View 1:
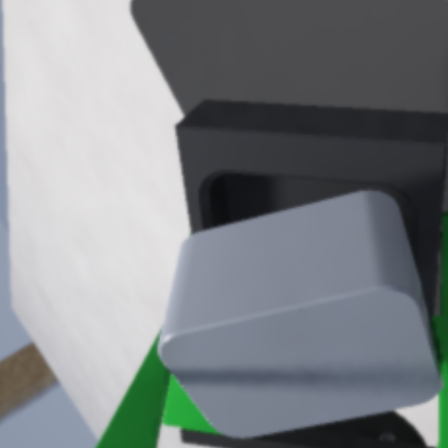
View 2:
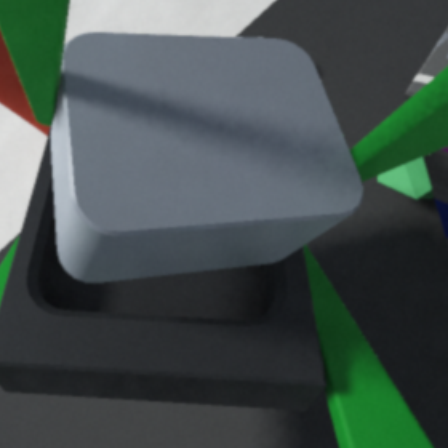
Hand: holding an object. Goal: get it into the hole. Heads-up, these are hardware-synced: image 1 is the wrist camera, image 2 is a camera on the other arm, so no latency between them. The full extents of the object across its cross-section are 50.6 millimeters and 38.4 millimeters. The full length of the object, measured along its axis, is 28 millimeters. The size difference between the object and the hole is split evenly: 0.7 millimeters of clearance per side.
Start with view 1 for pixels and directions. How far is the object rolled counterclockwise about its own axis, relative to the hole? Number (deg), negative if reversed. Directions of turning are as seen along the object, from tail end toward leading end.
14

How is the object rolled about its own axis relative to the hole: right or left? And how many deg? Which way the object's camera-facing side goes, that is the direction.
left, 14°

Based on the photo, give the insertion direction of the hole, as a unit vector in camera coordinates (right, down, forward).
[0.25, -0.46, 0.86]

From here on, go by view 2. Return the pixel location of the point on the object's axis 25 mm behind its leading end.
[207, 126]

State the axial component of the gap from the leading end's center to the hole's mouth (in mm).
12.0 mm

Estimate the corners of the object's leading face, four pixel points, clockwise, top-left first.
[51, 113], [250, 111], [295, 258], [62, 284]

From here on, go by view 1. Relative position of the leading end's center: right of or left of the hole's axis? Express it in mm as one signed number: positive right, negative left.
1.3

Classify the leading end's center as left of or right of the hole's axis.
right

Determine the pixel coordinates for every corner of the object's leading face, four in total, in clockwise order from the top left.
[172, 239], [389, 184], [422, 298], [234, 339]

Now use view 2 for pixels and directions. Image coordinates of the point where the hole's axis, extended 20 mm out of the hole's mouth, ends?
[158, 173]

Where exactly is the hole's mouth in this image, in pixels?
[158, 225]

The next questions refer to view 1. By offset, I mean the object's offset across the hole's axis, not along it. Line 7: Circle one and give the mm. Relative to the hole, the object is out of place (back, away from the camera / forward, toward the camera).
Forward, toward the camera, 4.0 mm

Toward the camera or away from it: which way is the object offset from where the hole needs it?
Toward

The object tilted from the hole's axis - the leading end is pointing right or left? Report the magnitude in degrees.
left, 17°

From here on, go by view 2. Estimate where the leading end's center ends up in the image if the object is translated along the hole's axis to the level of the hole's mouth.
[170, 214]

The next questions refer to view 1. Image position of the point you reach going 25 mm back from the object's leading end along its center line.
[305, 360]

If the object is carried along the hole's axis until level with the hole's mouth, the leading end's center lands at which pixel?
[315, 242]

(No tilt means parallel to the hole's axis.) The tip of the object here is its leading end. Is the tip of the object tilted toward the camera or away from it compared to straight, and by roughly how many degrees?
Toward the camera, 4°

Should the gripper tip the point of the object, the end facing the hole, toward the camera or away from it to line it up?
Away from it

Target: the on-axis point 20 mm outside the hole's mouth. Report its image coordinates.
[284, 301]

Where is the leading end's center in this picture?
[303, 270]

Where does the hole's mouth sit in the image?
[306, 251]

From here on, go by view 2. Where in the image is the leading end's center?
[171, 184]

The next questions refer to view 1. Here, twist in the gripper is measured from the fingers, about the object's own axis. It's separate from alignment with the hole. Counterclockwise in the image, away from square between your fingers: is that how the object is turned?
Yes

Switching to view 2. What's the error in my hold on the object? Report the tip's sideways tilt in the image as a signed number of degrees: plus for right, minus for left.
-14°
